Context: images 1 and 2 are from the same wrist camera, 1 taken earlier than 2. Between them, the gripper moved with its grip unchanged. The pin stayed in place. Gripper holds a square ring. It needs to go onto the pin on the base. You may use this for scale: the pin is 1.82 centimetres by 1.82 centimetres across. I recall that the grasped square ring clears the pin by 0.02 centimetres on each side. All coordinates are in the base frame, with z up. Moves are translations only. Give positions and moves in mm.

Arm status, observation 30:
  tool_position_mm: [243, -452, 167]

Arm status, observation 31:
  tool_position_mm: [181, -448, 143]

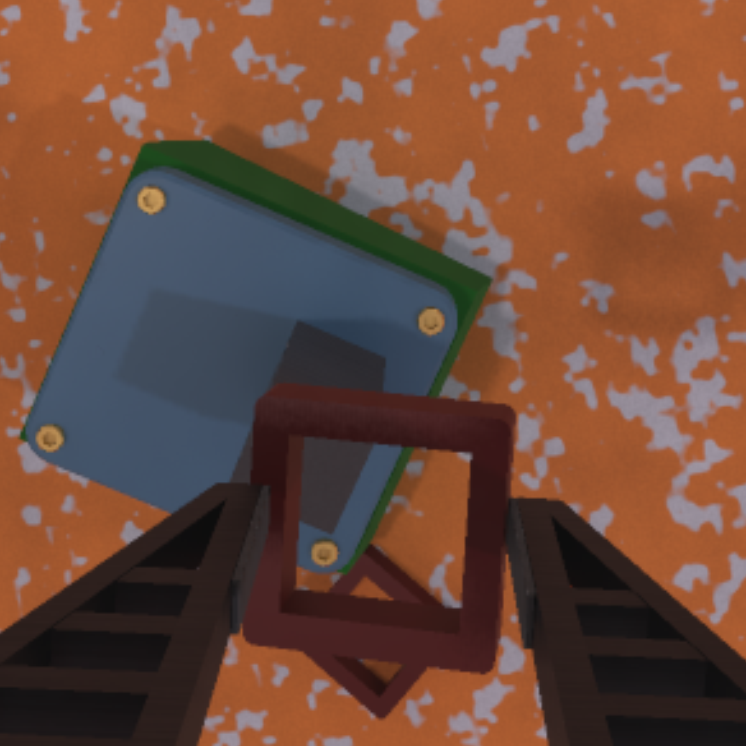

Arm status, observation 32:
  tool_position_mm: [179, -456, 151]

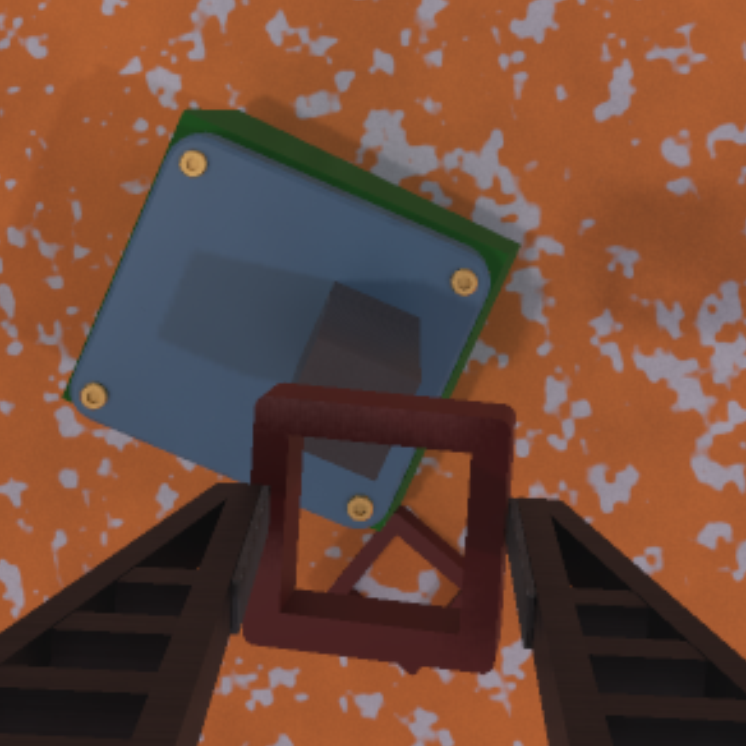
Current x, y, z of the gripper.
[179, -456, 151]
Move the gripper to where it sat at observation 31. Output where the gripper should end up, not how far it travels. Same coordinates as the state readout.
[181, -448, 143]
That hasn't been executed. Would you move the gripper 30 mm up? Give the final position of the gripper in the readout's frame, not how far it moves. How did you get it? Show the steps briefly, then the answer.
Now at [179, -456, 151]
Move by [0, 0, 30]
x: 179 + 0 = 179
y: -456 + 0 = -456
z: 151 + 30 = 181
Final answer: [179, -456, 181]
